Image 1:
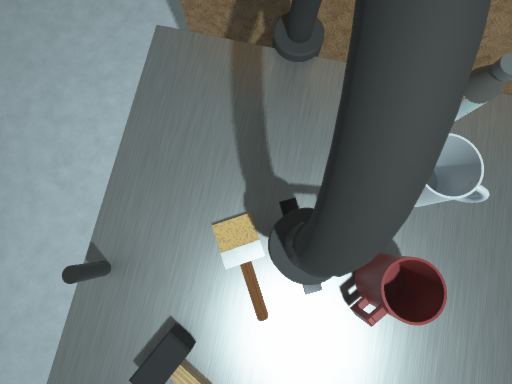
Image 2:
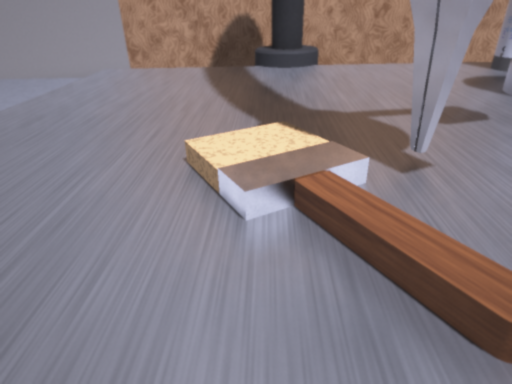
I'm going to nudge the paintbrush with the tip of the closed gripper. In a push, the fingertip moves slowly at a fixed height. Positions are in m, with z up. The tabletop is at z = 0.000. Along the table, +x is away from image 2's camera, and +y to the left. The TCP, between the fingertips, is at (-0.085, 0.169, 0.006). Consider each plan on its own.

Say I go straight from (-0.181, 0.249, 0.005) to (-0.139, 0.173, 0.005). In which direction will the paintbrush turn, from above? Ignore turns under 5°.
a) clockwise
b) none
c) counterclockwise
c

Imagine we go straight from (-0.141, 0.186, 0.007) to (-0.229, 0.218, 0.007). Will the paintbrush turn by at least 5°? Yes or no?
Yes

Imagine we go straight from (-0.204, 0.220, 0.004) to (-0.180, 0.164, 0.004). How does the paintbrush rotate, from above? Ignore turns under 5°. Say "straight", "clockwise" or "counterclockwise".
counterclockwise

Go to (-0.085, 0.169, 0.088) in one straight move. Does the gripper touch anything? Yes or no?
No

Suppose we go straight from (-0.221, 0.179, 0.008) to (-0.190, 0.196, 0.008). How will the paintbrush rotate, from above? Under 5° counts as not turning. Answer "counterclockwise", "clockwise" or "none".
none

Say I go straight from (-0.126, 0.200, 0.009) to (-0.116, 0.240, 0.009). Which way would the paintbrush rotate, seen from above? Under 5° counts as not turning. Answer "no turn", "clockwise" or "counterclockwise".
no turn

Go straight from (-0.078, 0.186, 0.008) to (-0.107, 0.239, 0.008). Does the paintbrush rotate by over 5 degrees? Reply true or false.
true

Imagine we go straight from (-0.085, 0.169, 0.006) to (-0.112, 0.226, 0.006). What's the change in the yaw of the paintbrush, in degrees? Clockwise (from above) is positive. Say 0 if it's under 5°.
0

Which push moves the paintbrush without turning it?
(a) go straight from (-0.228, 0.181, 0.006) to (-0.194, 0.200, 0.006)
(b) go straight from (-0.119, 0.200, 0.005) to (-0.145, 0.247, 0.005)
(a)

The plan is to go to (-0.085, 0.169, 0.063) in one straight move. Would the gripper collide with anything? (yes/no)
no
